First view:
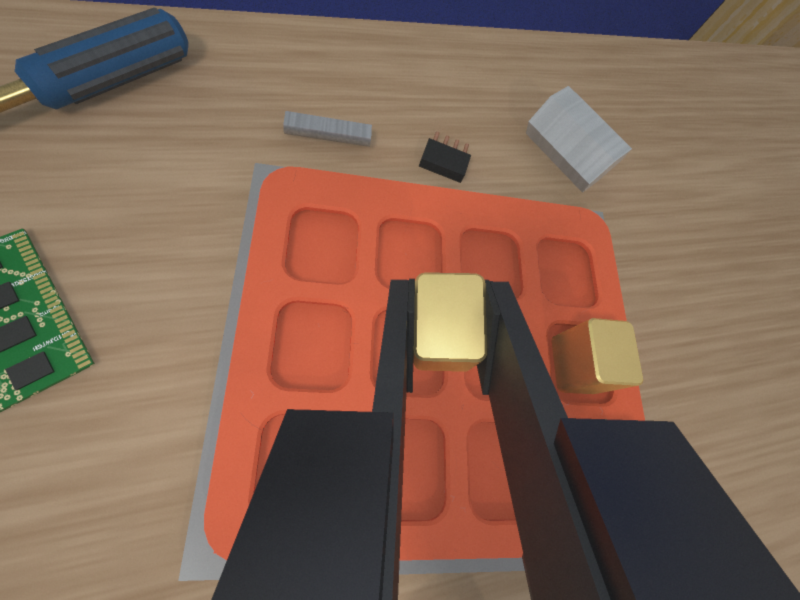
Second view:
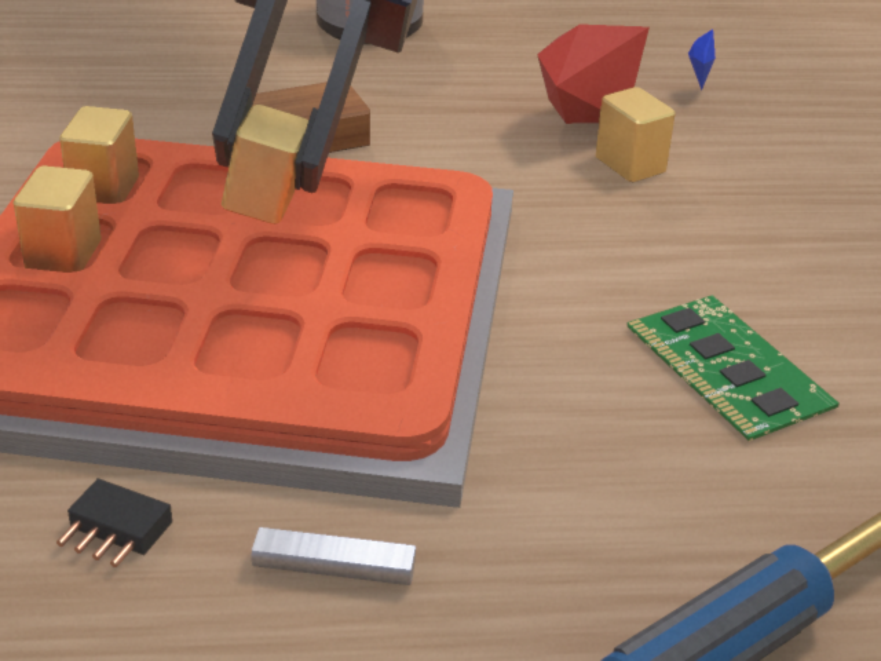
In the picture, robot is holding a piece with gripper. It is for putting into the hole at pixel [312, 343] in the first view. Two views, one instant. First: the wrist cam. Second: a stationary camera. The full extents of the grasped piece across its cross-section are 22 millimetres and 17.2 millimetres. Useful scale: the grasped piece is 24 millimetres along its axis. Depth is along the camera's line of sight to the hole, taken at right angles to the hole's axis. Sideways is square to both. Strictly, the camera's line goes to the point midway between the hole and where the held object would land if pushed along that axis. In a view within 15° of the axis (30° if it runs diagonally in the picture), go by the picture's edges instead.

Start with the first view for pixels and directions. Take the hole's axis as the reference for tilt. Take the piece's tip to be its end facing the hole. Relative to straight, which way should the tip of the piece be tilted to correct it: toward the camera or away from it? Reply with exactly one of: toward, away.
toward
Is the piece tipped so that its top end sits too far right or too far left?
left
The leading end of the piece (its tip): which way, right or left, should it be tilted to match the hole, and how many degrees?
Left, 9.5°
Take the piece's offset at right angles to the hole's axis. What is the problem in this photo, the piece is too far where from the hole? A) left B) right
B
